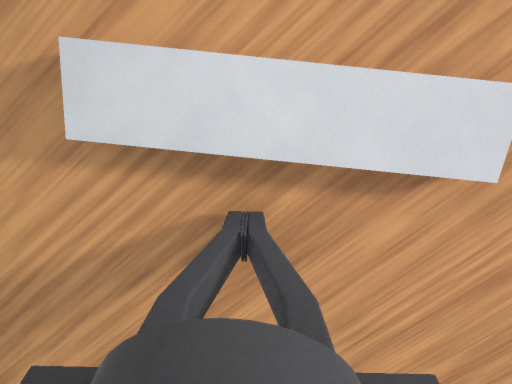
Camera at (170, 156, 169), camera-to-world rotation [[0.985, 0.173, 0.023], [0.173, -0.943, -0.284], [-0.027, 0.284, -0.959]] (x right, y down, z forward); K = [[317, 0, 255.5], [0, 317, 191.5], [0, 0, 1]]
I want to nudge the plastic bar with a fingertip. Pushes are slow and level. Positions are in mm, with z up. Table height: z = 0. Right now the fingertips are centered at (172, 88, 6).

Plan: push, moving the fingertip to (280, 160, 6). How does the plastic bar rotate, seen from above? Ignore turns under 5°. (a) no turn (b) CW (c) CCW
c

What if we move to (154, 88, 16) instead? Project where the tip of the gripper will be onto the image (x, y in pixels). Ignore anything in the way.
(211, 225)

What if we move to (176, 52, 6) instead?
(242, 282)

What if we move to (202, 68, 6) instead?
(292, 265)
